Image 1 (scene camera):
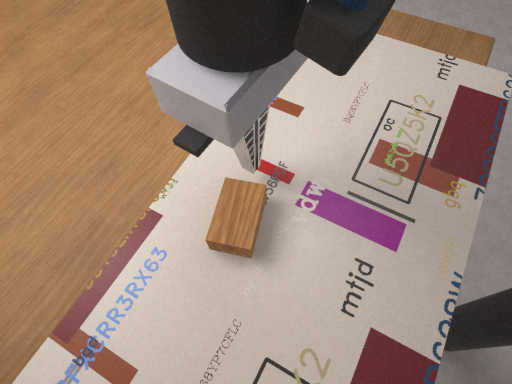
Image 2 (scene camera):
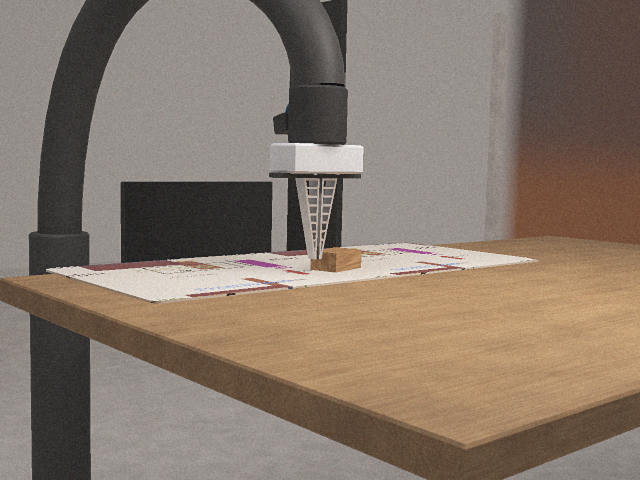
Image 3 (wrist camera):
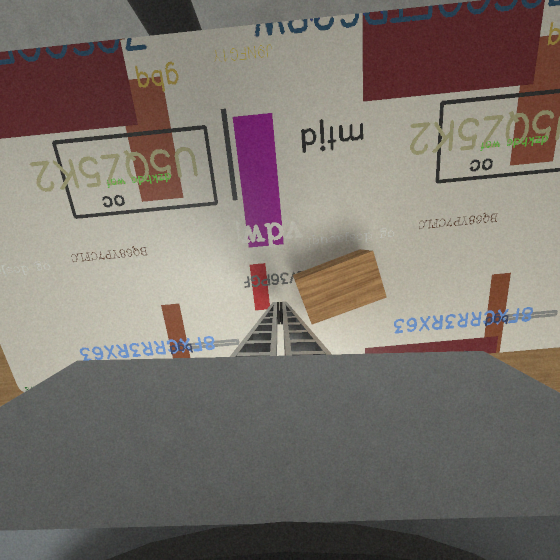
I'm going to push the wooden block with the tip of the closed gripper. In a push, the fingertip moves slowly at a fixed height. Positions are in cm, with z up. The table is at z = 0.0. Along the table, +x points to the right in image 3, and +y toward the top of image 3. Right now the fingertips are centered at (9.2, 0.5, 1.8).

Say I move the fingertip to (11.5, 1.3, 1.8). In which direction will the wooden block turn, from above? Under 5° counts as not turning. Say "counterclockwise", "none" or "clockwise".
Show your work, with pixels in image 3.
The push goes from (279, 309) to (307, 299).
In image 3, it goes mostly right.
The center of mass is at (336, 285).
The push's line passes through the center of mass.
Pushing right, through the center of mass, slides it with almost no turn.
Answer: none
